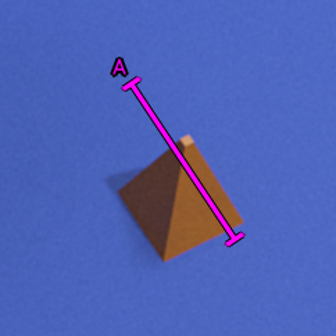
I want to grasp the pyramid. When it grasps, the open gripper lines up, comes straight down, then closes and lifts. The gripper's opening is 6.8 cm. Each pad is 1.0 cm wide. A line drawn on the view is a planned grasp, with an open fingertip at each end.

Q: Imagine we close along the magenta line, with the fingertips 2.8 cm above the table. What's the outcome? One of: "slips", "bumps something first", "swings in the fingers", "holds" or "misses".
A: holds
